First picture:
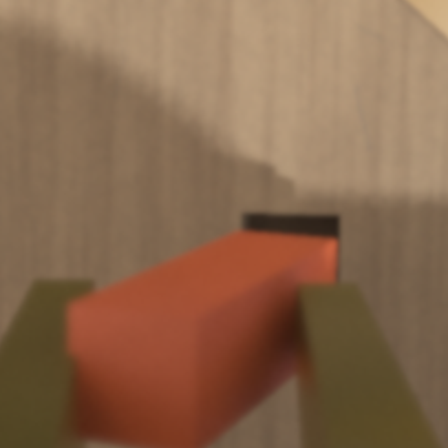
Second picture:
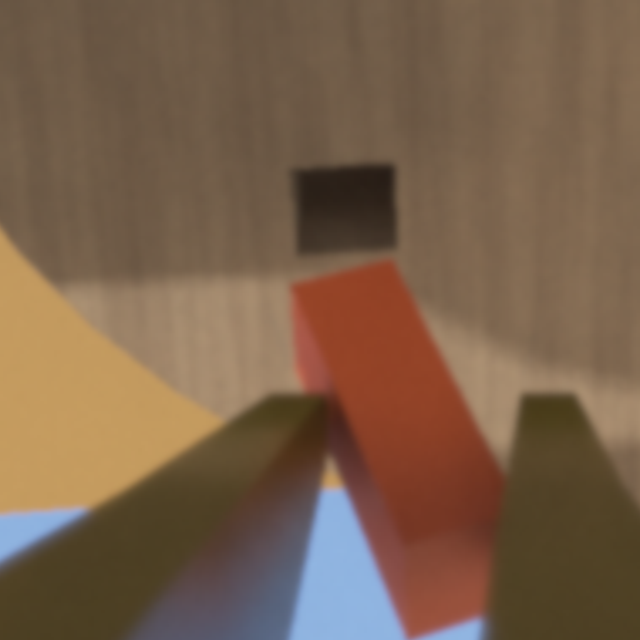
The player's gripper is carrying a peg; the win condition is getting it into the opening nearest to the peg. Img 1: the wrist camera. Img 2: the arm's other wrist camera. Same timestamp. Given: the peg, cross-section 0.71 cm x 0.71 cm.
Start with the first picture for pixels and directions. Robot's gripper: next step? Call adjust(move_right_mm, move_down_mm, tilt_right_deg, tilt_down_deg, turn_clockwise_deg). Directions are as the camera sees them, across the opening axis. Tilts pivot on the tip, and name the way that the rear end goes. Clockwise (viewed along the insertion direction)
adjust(0.0, 0.6, 17, 1, 0)
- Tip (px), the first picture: (285, 286)
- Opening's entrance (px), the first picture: (289, 262)
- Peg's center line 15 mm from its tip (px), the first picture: (201, 337)
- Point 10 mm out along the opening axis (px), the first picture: (285, 292)
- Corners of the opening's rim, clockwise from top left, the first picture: (241, 213), (340, 215), (337, 312), (240, 308)
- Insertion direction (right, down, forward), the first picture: [0.11, -0.13, 0.99]
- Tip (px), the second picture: (343, 314)
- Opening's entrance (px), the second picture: (344, 210)
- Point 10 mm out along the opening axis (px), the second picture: (343, 299)
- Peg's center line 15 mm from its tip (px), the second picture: (413, 464)
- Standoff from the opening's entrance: 0.0108 m
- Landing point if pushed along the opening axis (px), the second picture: (344, 216)
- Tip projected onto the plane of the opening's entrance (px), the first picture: (290, 255)
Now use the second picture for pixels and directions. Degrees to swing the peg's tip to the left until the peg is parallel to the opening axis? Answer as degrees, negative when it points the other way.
-17
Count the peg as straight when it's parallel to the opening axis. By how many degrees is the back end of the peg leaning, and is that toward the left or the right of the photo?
17°, toward the right.
